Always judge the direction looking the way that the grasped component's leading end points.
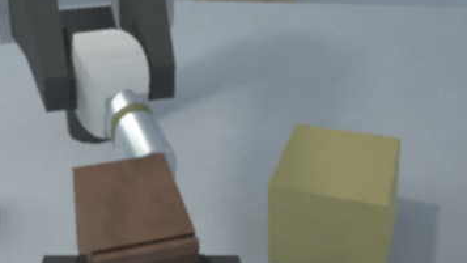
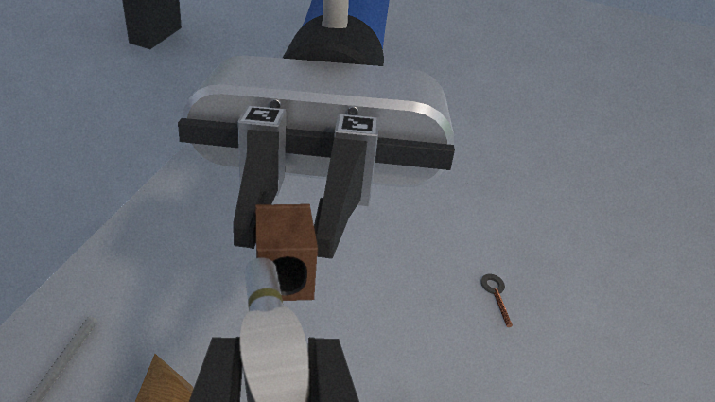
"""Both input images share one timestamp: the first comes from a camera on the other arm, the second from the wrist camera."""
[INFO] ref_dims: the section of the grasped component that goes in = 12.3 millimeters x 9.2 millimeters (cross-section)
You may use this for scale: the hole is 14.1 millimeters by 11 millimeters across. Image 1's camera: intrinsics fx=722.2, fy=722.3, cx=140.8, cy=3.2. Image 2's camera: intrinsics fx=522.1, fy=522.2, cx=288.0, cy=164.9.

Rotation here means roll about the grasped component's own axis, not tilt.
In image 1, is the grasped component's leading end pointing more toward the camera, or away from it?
toward
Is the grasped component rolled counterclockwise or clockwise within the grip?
counterclockwise
